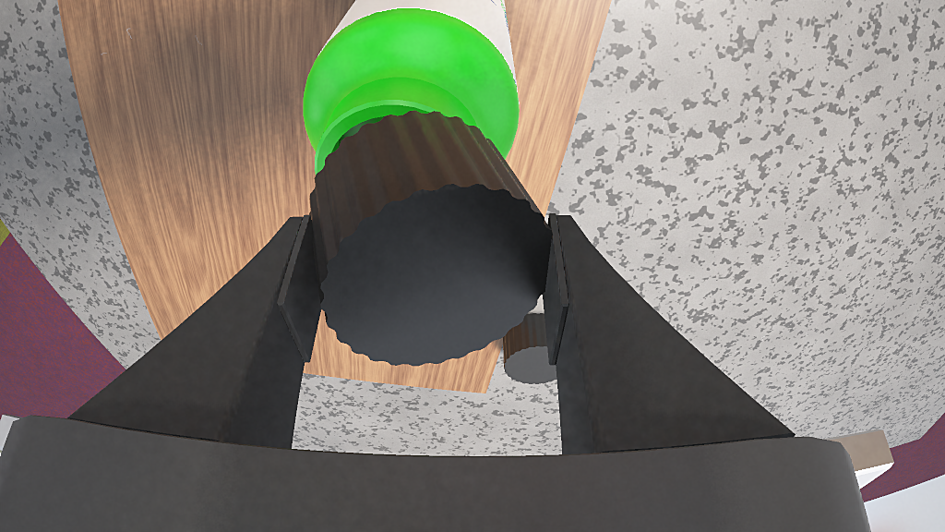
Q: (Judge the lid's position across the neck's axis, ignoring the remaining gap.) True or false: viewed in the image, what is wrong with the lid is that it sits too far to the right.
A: True
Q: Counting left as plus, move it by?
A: 4 mm
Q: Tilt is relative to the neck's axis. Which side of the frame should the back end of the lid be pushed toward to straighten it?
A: Left
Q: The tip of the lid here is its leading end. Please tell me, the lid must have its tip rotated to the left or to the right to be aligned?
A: To the right.
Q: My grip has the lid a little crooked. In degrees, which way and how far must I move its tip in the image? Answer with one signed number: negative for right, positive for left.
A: -17°
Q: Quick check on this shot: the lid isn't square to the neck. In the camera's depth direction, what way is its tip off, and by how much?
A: Away from the camera, 6°
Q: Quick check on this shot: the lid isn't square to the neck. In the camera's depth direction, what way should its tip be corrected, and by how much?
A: Toward the camera, 6°
